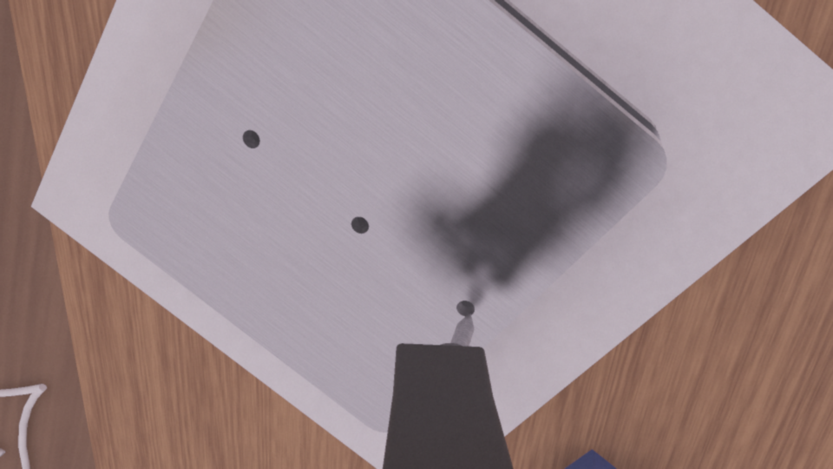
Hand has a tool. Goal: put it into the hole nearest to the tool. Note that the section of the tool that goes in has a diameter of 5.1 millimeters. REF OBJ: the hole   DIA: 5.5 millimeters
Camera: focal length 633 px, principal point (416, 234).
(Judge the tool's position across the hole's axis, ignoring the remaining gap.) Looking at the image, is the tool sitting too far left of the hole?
No
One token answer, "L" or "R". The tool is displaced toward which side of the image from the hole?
R
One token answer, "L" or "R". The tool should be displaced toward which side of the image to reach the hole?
L
